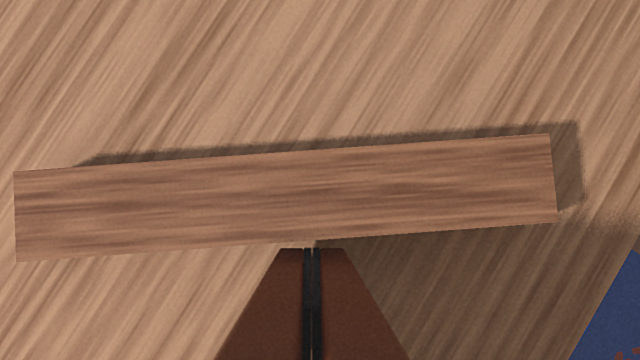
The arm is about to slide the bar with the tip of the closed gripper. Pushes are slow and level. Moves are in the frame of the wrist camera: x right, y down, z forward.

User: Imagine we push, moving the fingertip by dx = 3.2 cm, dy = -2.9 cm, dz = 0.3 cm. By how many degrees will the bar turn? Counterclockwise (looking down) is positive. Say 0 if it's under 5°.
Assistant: 18

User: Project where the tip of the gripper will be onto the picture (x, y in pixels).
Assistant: (441, 156)
